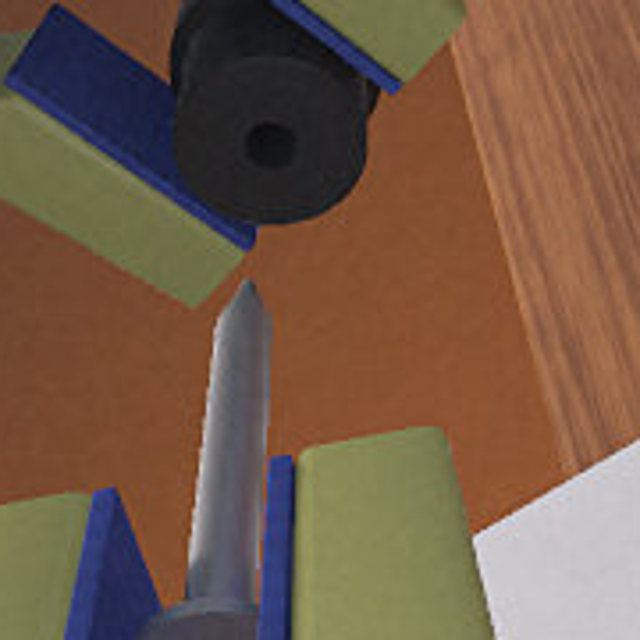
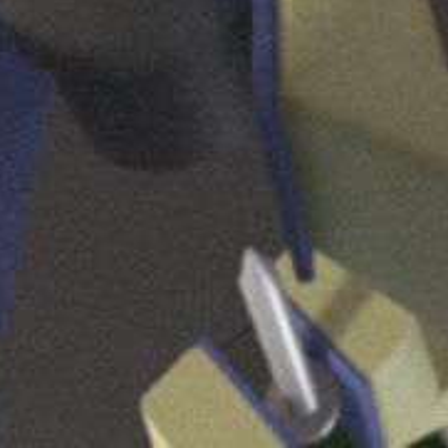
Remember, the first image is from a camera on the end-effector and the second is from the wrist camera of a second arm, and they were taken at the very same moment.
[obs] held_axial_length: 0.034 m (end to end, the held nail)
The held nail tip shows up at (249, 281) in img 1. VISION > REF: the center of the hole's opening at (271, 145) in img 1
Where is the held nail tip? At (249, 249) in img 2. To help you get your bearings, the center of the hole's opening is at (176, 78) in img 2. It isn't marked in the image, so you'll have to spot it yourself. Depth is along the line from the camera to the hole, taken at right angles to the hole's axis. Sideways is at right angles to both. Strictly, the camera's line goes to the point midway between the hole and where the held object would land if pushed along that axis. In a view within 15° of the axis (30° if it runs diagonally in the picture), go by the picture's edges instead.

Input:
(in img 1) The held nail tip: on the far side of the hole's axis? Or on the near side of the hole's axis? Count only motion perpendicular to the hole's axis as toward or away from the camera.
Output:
Near side

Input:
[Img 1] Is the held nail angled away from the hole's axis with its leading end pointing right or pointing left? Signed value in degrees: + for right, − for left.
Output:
0
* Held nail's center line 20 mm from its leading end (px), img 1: (231, 477)
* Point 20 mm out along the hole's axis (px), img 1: (259, 280)
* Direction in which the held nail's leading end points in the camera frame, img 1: [-0.15, -0.51, 0.85]
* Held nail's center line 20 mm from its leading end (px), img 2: (283, 346)
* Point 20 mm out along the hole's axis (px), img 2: (224, 210)
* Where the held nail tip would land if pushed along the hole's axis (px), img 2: (196, 96)
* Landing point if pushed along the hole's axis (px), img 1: (264, 119)

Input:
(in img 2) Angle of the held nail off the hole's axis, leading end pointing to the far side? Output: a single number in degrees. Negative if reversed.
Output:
0
